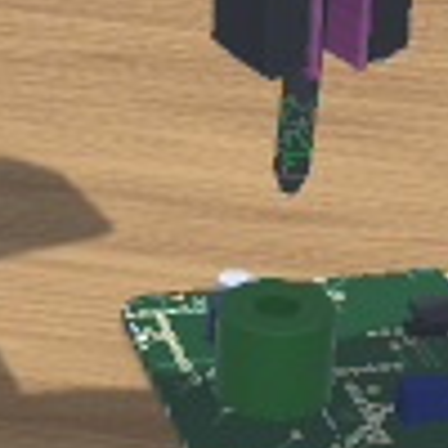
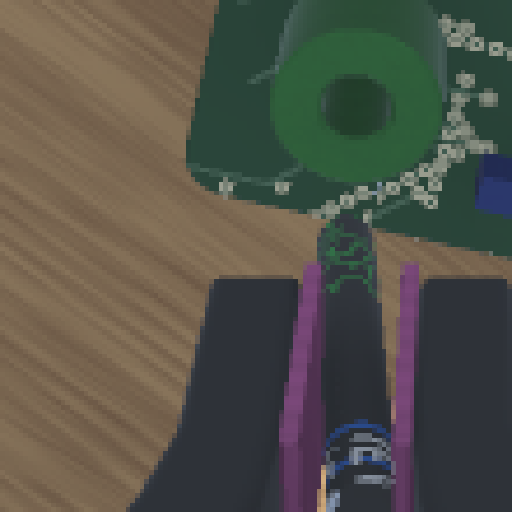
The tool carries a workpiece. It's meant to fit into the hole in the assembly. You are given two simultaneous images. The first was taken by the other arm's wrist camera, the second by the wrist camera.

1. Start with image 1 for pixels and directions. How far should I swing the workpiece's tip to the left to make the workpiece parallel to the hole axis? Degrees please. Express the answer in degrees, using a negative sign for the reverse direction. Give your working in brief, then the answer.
Tip at [288, 191]
10 mm back along its center line: [297, 117]
If it were straight, that would be at [292, 119]
The difference has a component of 4.7 px to the right
At about 7.94 px/mm, that's 4.7 / 7.94 = 0.6 mm
Its rear end leans asin(0.6 / 10) = 3° that way, so its tip points to the left
Answer: -3
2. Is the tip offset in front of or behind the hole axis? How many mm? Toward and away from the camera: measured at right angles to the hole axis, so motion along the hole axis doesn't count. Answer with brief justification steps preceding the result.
Image 1: tip at [288, 191], hole at [276, 304]
Image 2: tip at [344, 225], hole at [355, 109]
Let g be the gap along the axis, d the offset away from image 1's camera, and s the offset to the right in image 1
s ≈ 0.9 mm
In image 1 it looks 14.5 mm out along the axis: 0.89 g + 0.46 d = 14.5
In image 2 it looks 9.5 mm out along the axis: 0.47 g - 0.8 d + 0.37 s = 9.5
Solving: g = 17.0 mm, d = -1.4 mm
Answer: 1.4 mm in front
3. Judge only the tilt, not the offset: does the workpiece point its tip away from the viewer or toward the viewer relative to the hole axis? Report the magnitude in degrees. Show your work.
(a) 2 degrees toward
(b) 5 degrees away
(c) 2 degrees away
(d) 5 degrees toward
If it were straight, the workpiece would be seen about 66° from end-on
It's seen about 71° from end-on
Its rear end leans 71 - 66 = 5° away from the viewer, so its tip points toward the viewer
Answer: d
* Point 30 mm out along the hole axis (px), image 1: [287, 92]
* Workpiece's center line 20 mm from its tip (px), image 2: [353, 363]
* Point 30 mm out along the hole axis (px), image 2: [333, 298]
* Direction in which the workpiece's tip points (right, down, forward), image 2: [-0.11, -0.35, 0.93]
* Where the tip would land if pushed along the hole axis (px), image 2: [356, 125]
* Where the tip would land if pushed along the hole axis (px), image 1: [283, 309]
